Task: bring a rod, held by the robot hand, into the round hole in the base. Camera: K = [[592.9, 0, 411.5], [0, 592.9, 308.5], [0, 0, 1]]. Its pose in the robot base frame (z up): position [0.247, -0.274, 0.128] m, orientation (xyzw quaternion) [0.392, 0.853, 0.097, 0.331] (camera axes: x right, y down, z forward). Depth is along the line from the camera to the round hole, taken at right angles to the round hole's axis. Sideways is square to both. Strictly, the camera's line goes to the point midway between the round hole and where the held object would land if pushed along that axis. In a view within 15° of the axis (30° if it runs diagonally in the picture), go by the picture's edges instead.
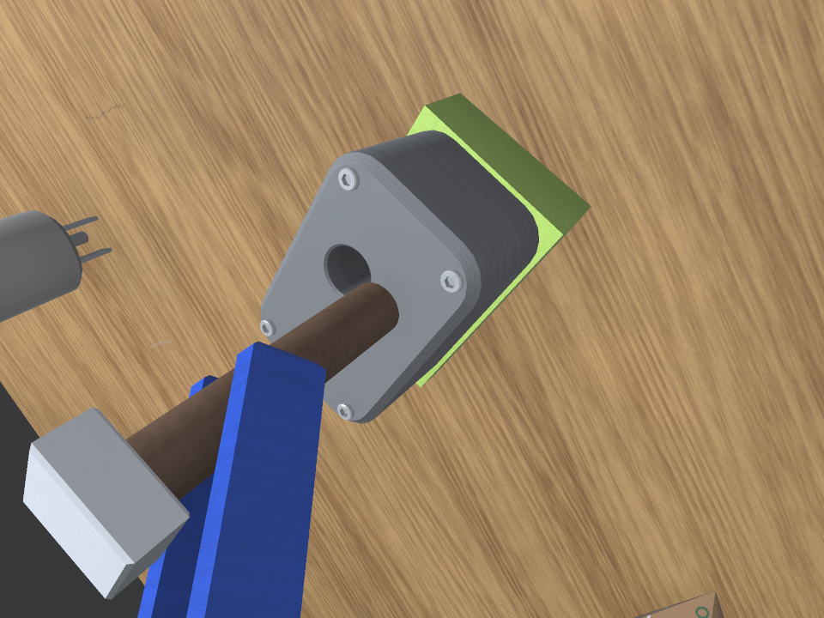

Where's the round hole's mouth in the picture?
(347, 273)
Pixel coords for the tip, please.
(379, 305)
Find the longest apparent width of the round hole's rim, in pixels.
56
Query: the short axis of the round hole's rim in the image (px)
40
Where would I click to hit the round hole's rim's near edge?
(364, 262)
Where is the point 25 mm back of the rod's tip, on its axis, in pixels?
(282, 375)
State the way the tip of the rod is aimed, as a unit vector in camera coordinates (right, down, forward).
[0.53, -0.42, 0.73]
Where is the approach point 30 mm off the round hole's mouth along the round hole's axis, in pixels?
(224, 338)
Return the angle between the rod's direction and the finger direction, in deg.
41
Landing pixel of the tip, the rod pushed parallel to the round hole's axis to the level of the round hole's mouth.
(389, 298)
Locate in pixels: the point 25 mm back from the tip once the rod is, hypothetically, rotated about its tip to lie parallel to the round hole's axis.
(280, 367)
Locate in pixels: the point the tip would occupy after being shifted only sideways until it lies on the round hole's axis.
(335, 278)
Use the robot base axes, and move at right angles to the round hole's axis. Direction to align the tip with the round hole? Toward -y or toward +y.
-y
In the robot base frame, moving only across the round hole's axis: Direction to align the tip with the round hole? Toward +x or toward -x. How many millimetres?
3.2 mm +x
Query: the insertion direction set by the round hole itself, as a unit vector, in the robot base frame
[0.00, 0.07, -1.00]
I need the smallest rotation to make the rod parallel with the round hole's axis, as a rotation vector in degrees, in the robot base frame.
[2, -2, 0]
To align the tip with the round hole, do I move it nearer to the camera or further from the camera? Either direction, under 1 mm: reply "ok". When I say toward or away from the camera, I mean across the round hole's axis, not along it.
further
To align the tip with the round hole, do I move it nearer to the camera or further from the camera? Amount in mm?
6.2 mm further
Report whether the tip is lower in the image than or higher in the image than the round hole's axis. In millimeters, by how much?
8.1 mm lower
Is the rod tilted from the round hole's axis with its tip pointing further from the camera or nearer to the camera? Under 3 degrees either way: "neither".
neither
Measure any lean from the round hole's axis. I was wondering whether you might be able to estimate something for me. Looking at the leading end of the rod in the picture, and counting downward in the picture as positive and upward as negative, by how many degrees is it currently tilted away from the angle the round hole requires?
-3°
